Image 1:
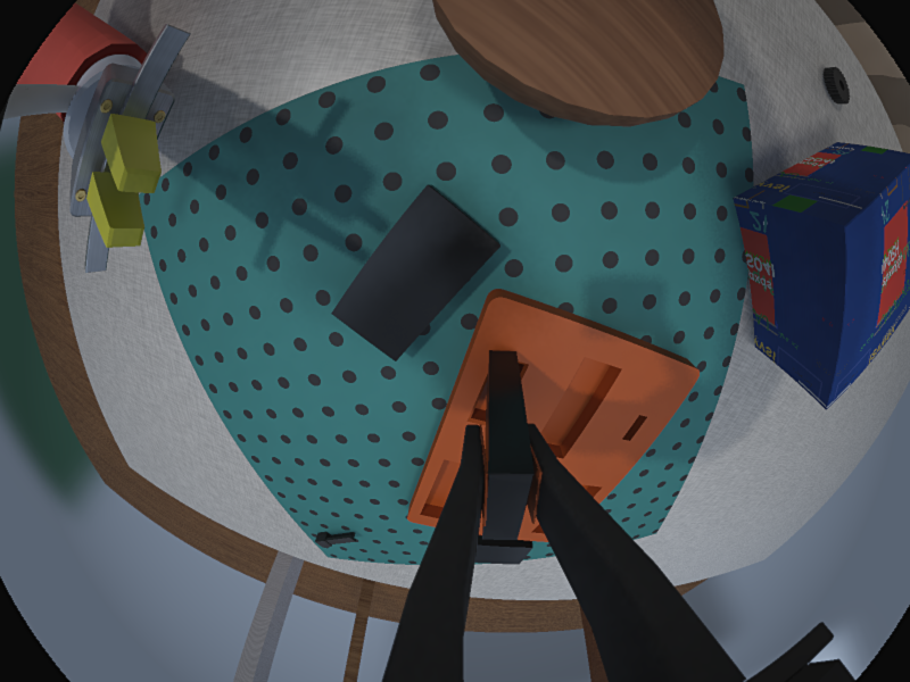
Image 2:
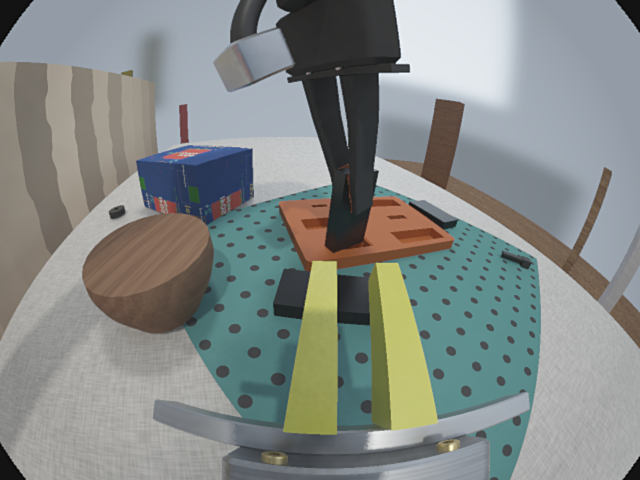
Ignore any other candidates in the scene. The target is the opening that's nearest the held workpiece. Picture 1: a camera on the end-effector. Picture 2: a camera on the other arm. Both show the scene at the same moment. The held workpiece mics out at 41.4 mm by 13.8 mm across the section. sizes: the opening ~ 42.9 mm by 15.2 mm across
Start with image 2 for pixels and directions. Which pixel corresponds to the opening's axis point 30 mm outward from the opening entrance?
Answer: (354, 217)

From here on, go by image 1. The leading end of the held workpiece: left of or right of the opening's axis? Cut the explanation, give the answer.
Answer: right

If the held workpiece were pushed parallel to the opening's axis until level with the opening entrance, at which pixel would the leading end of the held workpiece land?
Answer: (500, 384)

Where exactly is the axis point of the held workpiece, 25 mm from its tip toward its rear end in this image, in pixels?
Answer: (501, 415)

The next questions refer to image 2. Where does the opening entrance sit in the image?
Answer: (350, 243)

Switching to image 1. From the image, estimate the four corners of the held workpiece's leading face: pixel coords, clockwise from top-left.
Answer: (488, 349), (516, 350), (510, 415), (485, 414)

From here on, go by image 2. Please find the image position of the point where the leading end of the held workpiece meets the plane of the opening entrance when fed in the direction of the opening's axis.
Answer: (344, 244)

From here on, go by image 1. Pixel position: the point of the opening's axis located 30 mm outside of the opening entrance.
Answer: (500, 432)

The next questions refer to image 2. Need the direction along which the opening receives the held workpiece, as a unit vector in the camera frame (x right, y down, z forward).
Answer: [-0.09, 0.84, 0.53]

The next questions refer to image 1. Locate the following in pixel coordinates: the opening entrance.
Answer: (496, 394)

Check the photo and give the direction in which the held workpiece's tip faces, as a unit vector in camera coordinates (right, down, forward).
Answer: [0.07, -0.45, 0.89]

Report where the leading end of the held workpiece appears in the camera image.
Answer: (500, 385)

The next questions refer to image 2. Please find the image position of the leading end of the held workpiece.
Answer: (344, 244)

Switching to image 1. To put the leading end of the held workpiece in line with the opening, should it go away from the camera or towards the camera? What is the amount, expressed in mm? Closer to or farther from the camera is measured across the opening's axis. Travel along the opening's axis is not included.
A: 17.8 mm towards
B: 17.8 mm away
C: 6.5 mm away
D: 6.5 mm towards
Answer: C

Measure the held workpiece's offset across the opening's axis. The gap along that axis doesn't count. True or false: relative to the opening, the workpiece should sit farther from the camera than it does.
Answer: True

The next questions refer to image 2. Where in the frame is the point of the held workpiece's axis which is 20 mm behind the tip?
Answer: (347, 227)

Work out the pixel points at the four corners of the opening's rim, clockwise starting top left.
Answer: (328, 241), (364, 237), (371, 245), (333, 249)

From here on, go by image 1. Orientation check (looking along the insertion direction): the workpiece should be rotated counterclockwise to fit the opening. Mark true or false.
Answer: False

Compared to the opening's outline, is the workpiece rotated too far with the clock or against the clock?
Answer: against

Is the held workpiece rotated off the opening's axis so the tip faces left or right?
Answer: right

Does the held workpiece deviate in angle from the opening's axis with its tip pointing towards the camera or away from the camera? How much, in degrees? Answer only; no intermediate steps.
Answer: 1 degree away

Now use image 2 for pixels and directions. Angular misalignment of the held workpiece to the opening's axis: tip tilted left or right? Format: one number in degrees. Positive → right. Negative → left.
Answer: -1

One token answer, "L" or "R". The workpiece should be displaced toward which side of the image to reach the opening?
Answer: R
